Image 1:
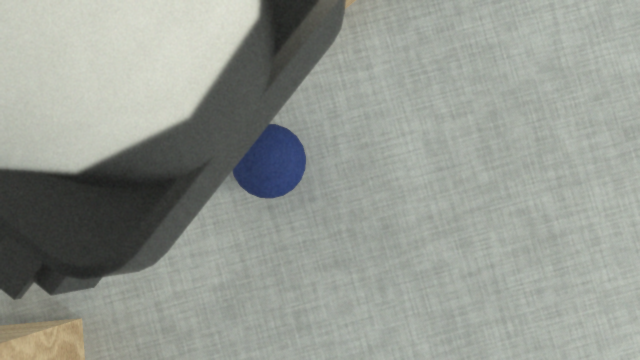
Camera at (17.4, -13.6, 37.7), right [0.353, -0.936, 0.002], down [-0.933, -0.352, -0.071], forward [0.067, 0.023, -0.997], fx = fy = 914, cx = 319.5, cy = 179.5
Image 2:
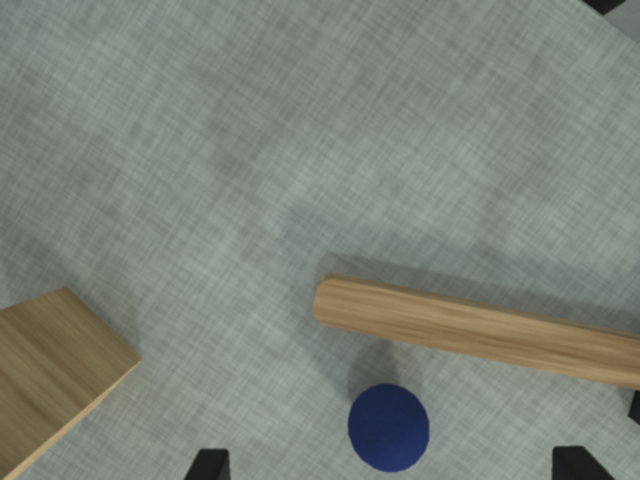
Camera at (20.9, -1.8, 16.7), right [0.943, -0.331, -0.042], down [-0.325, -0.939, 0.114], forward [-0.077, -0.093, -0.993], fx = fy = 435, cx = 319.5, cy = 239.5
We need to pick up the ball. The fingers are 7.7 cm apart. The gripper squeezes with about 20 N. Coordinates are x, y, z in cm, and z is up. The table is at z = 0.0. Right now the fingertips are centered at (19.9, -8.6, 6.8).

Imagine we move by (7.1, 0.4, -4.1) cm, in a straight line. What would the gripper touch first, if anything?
Nothing
